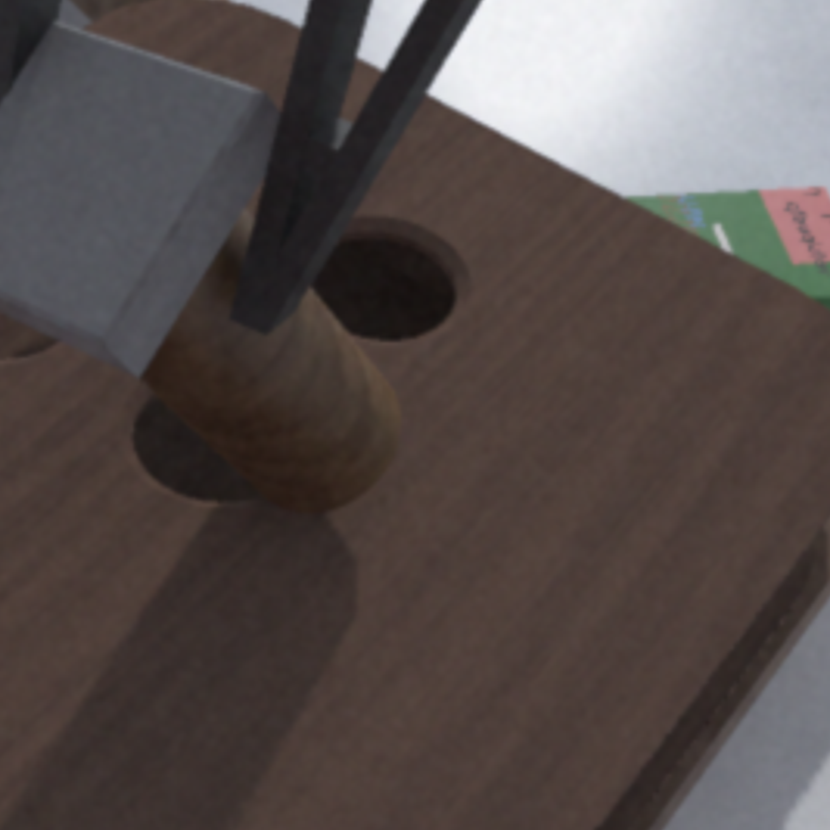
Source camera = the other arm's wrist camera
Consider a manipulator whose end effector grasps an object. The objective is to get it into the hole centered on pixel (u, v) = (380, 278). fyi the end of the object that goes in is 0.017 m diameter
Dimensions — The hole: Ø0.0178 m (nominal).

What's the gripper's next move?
Tilt the object's back end 26 degrees right and 20 degrees farther from the camera, pivoting on its tip. Move the object 2.3 mm right and 29.2 mm farther from the camera. Then slide it straight in.
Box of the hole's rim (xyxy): [302, 224, 458, 334]
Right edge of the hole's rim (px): [458, 291]
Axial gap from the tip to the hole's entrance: 3.6 mm
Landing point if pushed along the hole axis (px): [325, 466]
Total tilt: 32 degrees
